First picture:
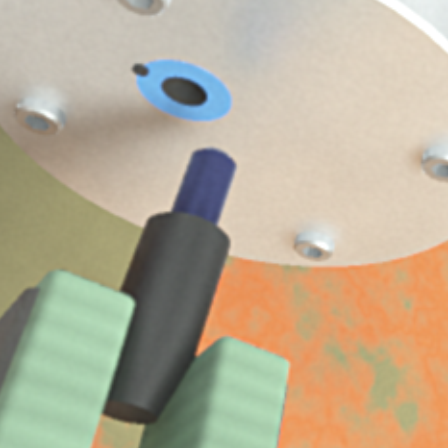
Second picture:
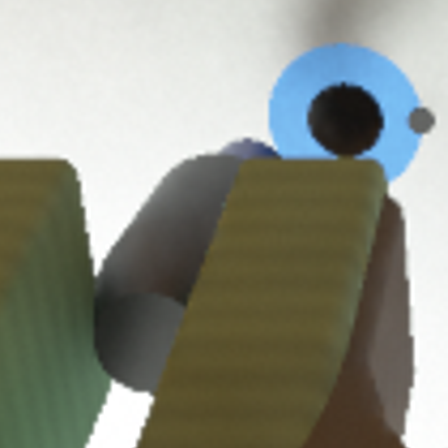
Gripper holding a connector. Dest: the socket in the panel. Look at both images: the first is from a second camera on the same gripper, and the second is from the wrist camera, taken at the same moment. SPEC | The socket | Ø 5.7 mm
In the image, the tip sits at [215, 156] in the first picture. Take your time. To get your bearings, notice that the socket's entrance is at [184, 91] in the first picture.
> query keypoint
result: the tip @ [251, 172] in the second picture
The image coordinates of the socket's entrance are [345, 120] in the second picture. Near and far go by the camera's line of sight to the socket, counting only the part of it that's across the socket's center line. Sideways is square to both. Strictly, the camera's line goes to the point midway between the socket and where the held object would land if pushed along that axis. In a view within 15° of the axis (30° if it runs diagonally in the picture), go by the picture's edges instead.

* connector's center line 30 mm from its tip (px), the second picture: [156, 331]
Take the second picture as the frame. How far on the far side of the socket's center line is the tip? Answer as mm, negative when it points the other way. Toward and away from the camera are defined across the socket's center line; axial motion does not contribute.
+4.4
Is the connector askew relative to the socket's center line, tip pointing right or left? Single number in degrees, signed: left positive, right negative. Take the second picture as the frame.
0
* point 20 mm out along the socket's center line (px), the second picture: [302, 206]
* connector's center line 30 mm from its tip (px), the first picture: [132, 395]
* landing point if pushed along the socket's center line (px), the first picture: [232, 108]
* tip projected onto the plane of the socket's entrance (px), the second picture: [270, 141]
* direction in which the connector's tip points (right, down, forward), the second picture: [0.00, -0.37, 0.93]
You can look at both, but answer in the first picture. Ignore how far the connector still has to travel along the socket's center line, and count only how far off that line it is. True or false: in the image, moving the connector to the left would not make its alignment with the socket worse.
True
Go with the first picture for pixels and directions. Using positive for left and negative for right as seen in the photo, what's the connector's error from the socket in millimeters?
-6.0 mm
